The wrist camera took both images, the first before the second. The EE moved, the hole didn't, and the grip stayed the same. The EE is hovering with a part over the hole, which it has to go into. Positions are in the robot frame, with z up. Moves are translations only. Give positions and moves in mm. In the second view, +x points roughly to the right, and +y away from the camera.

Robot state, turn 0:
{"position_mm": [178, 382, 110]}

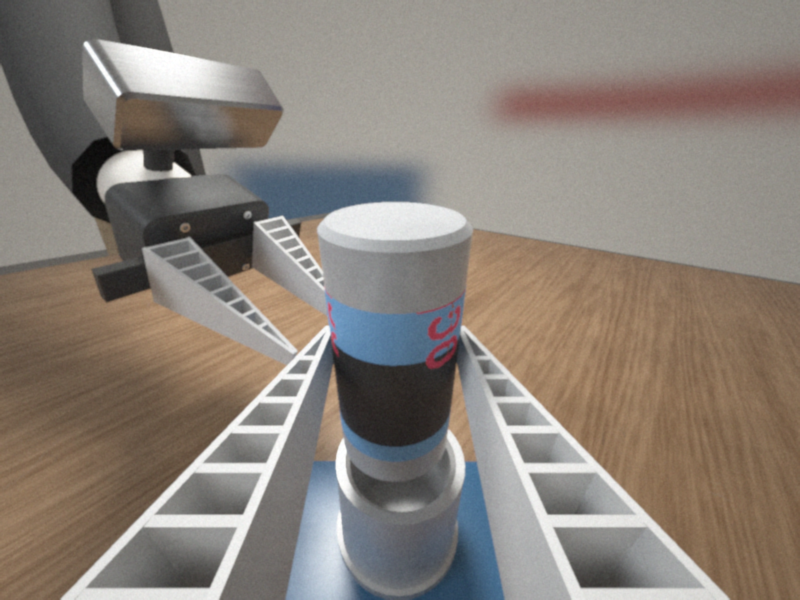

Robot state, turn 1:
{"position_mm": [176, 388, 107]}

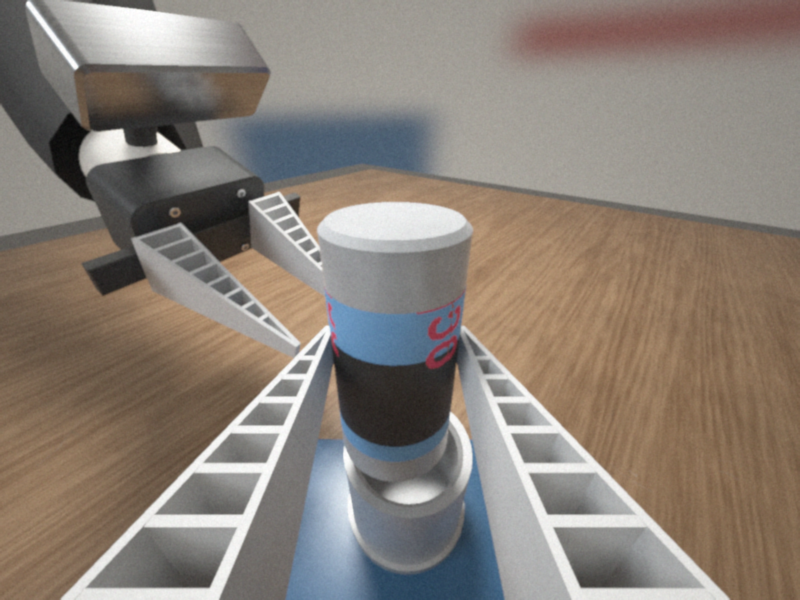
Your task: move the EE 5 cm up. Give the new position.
[176, 388, 157]
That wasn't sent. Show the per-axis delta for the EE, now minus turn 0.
[-2, 6, -3]
